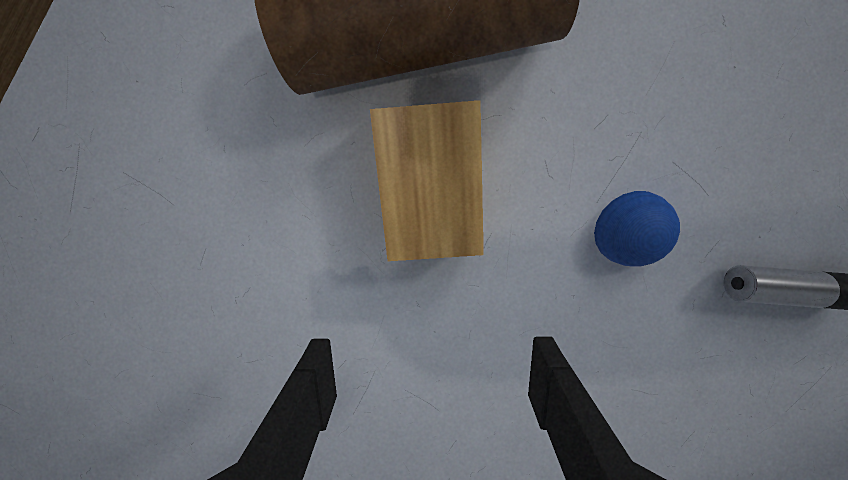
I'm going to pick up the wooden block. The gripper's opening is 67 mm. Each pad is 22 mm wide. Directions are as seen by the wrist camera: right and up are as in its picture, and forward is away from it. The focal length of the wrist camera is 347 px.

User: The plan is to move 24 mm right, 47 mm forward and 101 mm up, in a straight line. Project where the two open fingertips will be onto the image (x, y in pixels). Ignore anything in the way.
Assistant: (408, 121) and (549, 118)

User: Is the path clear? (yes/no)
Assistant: no

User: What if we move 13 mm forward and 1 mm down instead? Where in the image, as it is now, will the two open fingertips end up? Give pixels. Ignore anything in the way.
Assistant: (343, 359) and (519, 357)
